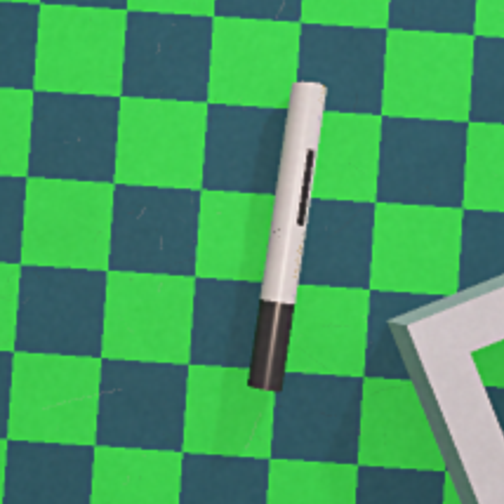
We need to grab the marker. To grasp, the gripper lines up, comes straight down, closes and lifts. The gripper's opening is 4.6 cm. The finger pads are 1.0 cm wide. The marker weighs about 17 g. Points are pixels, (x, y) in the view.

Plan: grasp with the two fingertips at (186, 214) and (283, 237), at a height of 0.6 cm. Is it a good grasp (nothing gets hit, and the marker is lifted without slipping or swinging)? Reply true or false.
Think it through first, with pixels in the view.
Way in: a finger hits the marker at (290, 227).
Answer: false
